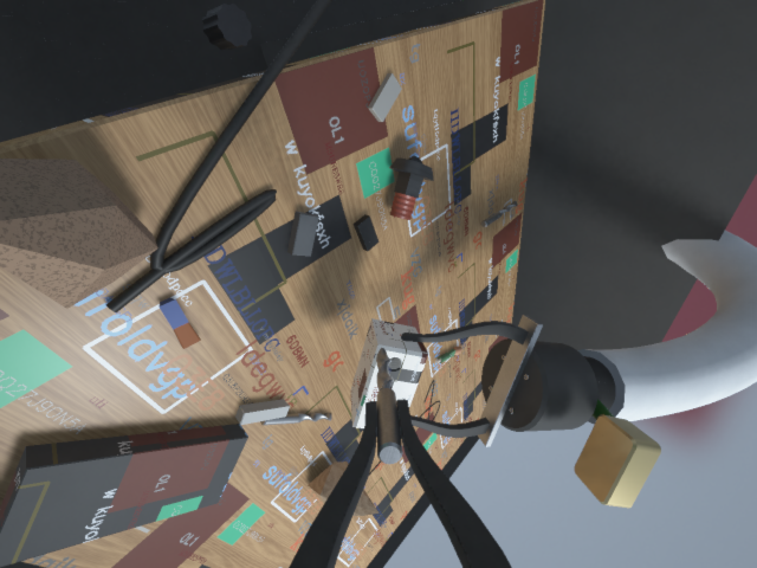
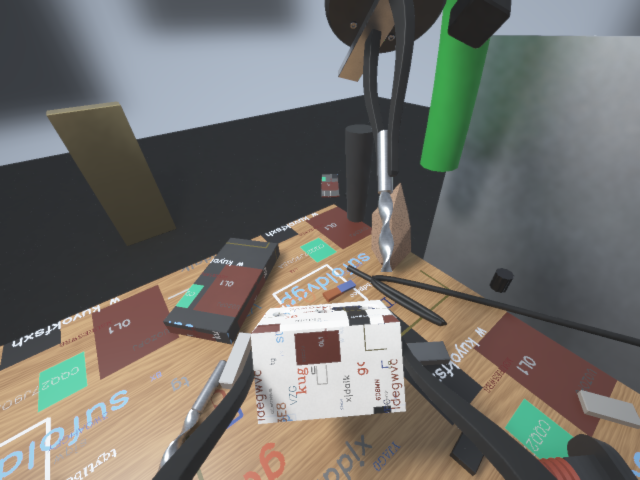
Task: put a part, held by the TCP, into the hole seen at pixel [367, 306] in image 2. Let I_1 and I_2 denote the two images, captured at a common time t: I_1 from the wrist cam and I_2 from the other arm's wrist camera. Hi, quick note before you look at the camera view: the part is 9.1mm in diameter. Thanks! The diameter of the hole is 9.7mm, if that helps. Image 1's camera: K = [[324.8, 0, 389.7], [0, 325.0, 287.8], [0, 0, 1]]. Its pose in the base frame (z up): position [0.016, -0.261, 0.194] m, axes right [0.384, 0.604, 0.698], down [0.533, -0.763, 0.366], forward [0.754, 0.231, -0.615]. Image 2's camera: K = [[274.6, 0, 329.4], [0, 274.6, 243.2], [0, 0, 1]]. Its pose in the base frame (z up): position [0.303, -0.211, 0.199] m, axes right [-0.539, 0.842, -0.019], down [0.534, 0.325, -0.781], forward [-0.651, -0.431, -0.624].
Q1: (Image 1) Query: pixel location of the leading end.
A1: (383, 354)

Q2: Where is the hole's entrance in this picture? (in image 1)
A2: (394, 364)

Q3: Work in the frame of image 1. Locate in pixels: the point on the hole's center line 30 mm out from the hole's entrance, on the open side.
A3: (402, 391)

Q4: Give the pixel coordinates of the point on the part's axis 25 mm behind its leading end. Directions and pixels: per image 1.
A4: (384, 373)

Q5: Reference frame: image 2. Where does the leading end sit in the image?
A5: (386, 272)

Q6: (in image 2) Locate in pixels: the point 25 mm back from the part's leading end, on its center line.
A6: (385, 230)

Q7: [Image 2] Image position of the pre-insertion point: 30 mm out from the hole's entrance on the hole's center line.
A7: (364, 251)

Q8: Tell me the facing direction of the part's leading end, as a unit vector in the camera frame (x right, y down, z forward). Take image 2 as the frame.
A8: [-0.01, 0.99, -0.11]

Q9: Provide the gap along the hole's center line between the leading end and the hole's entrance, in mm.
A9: 16.0

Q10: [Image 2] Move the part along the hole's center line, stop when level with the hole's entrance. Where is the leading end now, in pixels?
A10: (388, 298)

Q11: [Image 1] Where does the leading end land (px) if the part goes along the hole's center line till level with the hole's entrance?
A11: (380, 341)

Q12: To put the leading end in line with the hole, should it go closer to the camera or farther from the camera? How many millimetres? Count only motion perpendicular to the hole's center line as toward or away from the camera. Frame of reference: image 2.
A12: 16.5 mm closer

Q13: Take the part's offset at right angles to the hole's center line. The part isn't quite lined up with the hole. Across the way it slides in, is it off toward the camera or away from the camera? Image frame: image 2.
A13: away

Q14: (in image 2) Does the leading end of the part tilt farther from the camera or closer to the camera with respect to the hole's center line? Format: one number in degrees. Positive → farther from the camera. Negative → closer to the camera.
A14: -8

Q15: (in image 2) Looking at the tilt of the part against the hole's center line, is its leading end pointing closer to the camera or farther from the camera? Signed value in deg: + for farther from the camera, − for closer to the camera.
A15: -8

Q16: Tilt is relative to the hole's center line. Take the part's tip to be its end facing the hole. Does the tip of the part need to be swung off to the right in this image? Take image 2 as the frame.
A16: Yes.

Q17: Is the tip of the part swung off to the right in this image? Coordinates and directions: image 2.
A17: No.

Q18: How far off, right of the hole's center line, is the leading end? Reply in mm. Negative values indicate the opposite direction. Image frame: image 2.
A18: 11.8

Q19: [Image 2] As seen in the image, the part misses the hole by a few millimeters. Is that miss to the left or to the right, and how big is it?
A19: To the right, 11.8 mm
